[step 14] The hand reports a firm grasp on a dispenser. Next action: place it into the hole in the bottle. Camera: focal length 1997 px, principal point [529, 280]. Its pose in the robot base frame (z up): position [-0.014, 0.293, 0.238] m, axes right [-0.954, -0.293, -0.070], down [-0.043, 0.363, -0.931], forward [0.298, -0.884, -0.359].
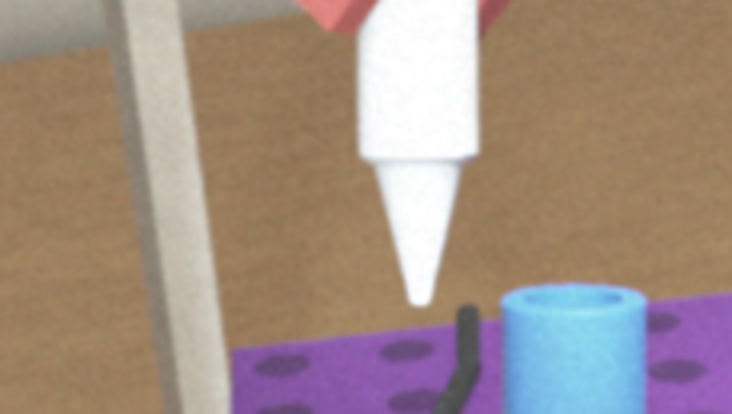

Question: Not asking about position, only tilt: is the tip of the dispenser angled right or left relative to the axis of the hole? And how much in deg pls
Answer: 0.4° left
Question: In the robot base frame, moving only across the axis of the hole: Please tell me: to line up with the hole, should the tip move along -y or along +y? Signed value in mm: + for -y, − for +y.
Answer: 24.0
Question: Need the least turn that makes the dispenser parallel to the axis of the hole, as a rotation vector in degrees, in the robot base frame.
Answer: [-5, -1, 0]
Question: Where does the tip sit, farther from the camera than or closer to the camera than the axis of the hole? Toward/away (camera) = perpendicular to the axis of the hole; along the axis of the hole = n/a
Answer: closer
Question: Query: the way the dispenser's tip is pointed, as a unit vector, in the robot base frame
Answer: [-0.02, 0.29, -0.96]
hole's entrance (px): [573, 298]
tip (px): [419, 303]
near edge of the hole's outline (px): [575, 307]
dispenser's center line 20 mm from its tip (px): [418, 147]
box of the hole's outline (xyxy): [524, 289, 622, 307]
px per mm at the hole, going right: 7.2
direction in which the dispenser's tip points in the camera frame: [0.00, 1.00, 0.08]
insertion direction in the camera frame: [0.01, 0.98, 0.17]
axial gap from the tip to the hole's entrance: 3.2 mm
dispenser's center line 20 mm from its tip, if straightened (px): [416, 148]
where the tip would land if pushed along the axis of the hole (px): [420, 327]
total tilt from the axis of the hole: 5.4°
